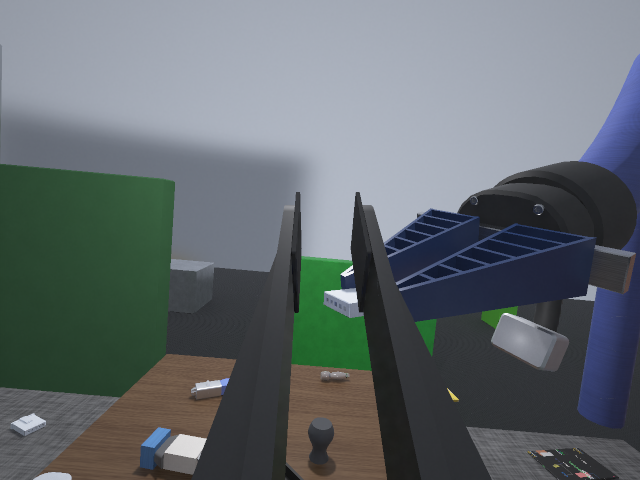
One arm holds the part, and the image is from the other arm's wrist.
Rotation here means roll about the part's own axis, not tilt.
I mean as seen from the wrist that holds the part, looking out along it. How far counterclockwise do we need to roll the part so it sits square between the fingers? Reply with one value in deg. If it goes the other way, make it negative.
6
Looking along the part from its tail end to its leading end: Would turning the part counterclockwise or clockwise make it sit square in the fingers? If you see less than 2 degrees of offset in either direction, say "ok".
counterclockwise
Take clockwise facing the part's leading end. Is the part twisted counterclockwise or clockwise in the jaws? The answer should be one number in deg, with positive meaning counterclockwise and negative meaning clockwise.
6
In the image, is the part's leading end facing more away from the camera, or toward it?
toward
